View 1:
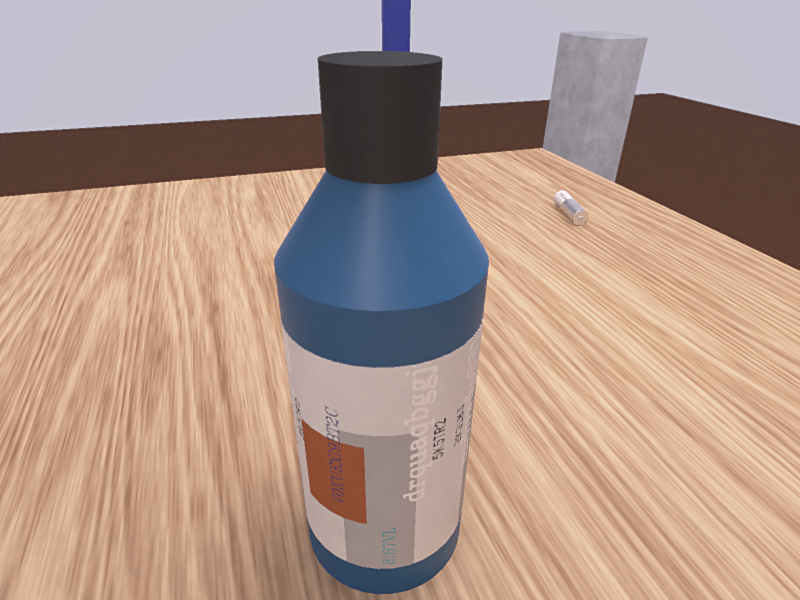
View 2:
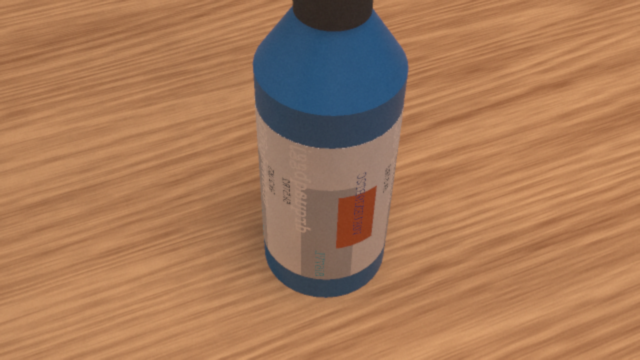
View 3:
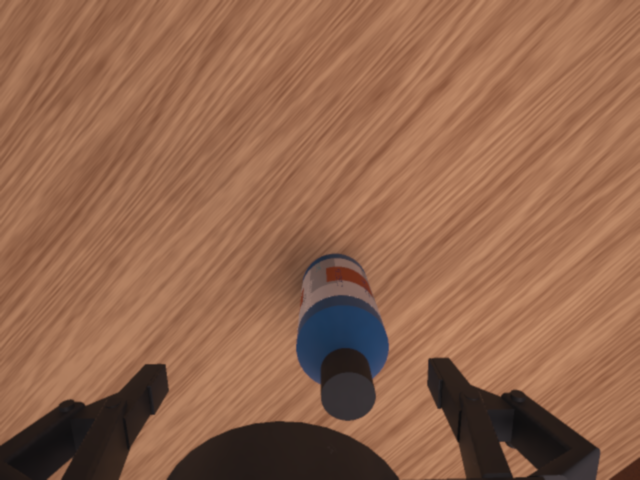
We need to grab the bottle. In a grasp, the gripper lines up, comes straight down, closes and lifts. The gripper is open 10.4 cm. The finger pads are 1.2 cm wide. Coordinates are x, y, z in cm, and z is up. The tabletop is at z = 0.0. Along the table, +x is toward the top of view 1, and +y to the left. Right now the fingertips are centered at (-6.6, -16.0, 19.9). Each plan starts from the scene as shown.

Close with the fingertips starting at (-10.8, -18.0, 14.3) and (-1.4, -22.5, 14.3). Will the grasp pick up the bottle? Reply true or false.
true

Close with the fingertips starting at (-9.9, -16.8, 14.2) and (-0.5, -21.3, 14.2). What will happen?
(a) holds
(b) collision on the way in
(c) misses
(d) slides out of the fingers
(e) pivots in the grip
d

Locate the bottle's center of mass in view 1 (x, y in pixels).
(383, 384)
